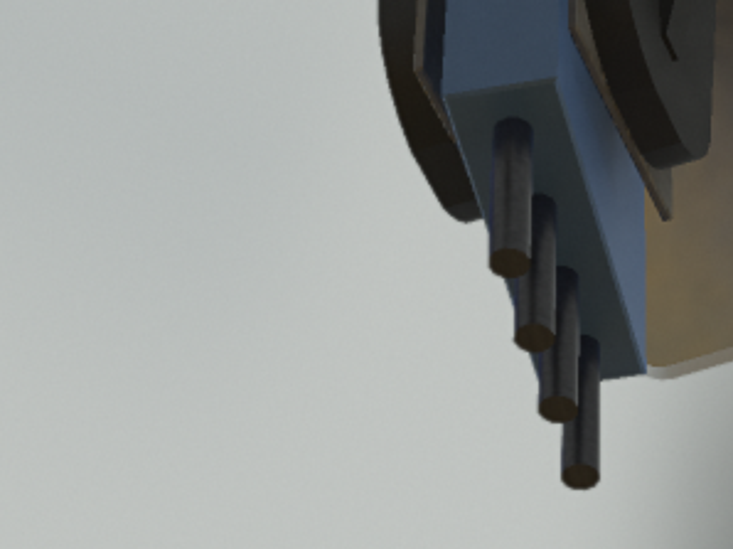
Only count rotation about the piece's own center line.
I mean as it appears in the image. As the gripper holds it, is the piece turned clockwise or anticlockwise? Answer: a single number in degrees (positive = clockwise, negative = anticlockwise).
+9

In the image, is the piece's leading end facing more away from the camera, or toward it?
toward
